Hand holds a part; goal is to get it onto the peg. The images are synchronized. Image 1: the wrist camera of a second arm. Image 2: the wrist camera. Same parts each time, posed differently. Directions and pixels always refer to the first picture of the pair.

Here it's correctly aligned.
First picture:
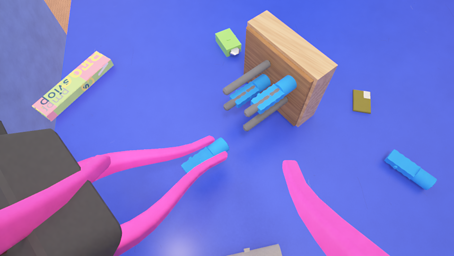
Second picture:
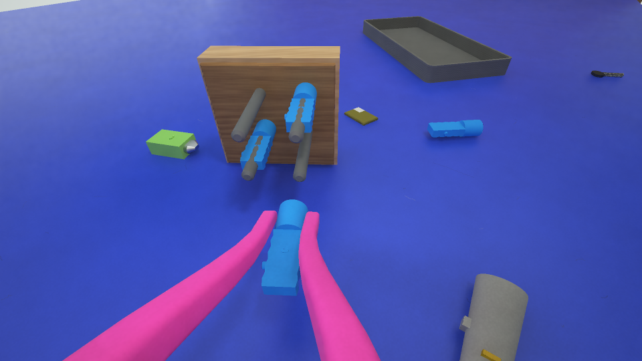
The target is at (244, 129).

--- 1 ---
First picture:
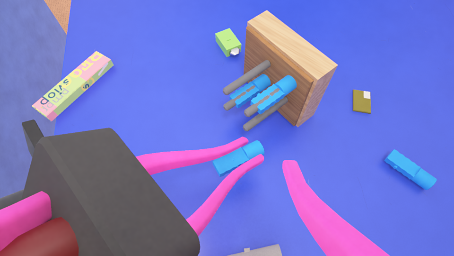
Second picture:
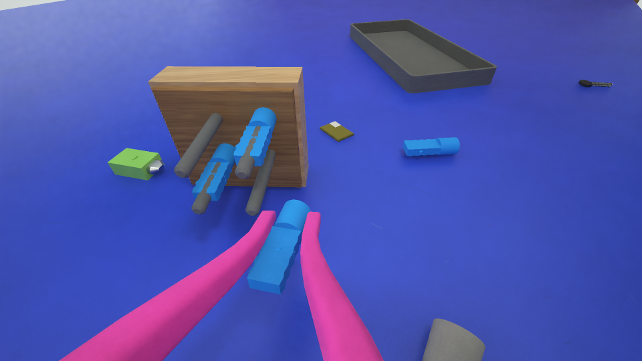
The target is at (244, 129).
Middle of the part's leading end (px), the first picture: (260, 147)
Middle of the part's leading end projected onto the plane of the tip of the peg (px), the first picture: (263, 144)
